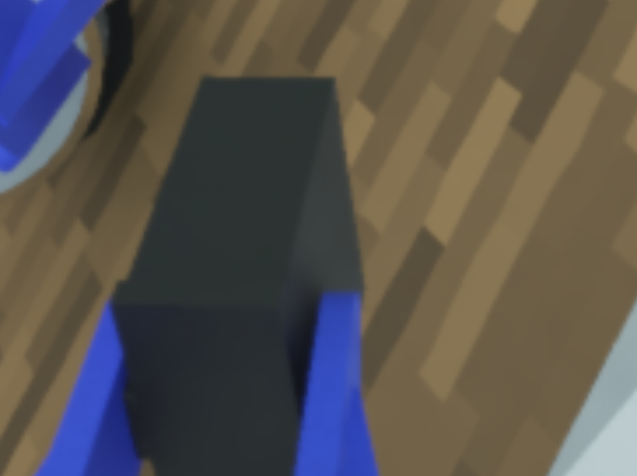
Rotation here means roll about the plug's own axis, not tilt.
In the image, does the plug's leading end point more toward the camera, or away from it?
Away
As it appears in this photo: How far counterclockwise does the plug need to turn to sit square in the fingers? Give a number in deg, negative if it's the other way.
-3.7
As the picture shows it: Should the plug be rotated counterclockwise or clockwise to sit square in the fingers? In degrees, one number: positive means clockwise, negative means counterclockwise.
3.7
